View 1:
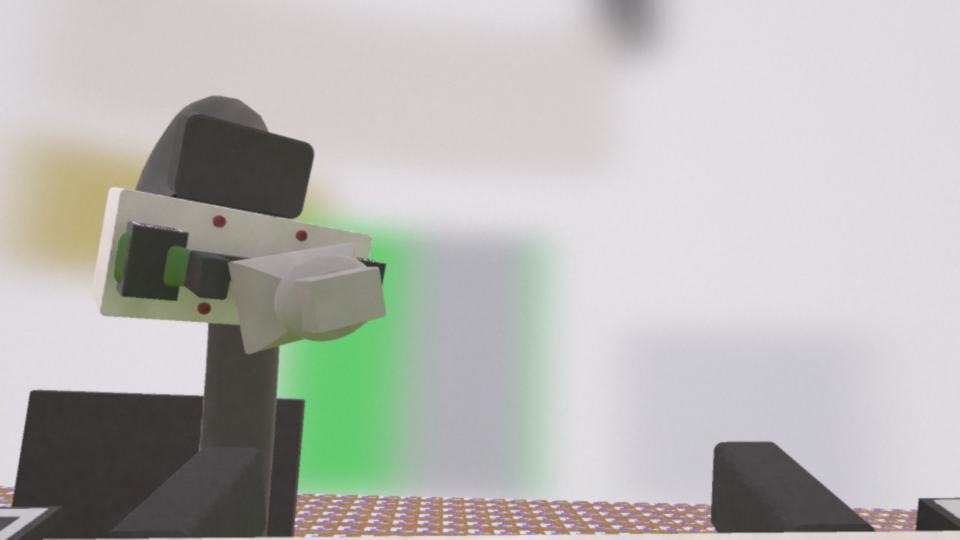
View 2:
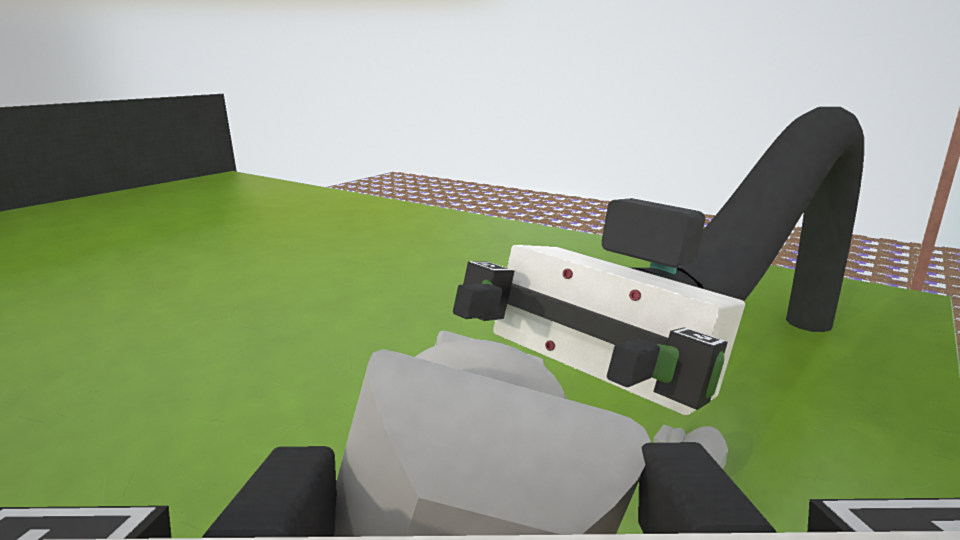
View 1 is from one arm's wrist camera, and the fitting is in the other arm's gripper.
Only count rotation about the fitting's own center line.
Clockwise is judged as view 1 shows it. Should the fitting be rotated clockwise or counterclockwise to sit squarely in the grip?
clockwise
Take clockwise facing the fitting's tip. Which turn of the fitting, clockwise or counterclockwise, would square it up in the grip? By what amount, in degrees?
18° clockwise
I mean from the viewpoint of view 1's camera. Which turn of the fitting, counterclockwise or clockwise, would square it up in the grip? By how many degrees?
18° clockwise
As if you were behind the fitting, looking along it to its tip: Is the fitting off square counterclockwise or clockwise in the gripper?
clockwise
